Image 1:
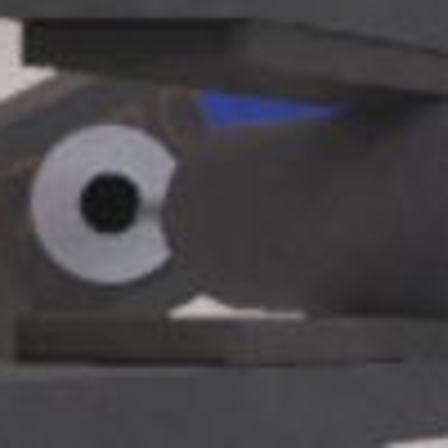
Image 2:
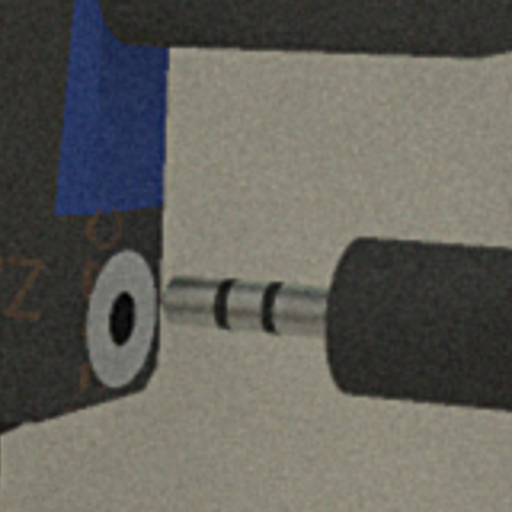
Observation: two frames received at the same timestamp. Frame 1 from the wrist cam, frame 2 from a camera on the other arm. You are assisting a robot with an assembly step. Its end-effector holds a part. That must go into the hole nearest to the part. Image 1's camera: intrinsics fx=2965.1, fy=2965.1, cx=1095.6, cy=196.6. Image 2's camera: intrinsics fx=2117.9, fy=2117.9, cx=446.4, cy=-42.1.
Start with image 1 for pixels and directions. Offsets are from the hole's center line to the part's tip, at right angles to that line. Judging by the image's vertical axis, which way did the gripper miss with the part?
Down
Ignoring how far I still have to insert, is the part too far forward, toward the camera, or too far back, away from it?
It's too far back.
